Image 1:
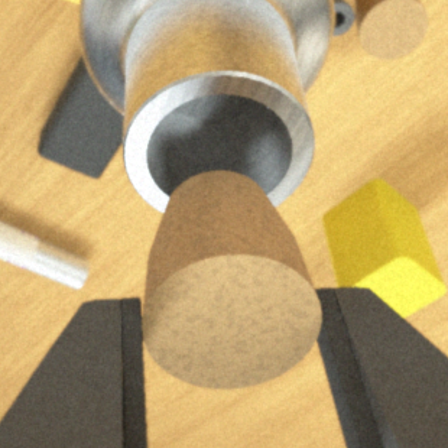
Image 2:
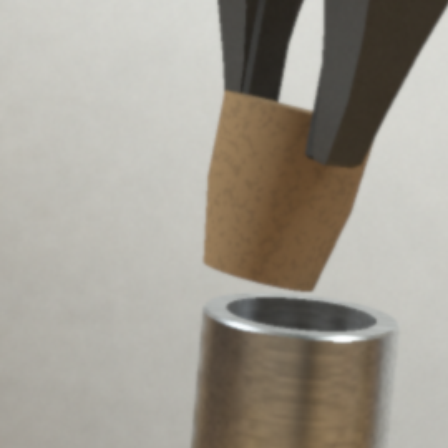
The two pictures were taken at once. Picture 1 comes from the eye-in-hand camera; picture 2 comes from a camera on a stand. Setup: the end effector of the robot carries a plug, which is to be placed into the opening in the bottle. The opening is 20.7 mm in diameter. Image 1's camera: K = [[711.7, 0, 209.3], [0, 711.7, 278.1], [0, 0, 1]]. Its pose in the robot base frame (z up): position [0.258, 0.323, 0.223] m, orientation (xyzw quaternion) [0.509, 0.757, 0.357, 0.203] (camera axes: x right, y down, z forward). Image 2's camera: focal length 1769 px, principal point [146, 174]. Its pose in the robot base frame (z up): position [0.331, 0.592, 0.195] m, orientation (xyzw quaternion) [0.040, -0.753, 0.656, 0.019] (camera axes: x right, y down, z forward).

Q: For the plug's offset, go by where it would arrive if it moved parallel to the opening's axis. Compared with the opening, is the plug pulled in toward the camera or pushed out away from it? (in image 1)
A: Pushed out
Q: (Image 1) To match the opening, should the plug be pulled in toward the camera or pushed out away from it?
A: Pulled in
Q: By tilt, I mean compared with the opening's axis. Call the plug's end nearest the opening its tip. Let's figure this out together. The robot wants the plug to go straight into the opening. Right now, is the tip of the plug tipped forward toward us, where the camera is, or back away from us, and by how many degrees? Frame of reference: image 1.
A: Back away from us, 10 degrees.
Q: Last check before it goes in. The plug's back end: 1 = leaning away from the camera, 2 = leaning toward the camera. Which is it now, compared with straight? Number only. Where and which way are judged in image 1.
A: 2
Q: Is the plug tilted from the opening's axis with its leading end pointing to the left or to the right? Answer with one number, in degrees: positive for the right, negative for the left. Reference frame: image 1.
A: -1
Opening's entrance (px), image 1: [219, 157]
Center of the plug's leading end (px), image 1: [217, 217]
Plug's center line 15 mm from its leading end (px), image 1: [226, 283]
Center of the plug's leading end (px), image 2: [258, 276]
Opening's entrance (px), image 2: [301, 313]
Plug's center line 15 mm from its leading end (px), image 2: [285, 169]
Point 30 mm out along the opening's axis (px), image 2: [321, 96]
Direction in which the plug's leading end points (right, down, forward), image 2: [-0.24, 0.97, 0.08]
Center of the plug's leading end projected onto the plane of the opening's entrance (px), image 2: [254, 313]
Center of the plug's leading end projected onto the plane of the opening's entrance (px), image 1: [215, 193]
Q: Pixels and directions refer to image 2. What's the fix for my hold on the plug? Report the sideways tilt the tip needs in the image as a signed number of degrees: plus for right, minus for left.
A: 9°
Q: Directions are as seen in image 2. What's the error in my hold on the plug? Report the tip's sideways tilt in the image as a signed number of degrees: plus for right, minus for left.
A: -9°
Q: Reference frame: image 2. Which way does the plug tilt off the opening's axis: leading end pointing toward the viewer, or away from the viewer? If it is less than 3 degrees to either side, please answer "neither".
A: Toward
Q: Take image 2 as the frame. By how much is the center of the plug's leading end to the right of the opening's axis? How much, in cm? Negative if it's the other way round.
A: -0.63
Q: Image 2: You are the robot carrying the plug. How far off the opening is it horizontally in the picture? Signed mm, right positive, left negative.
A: -6.3 mm
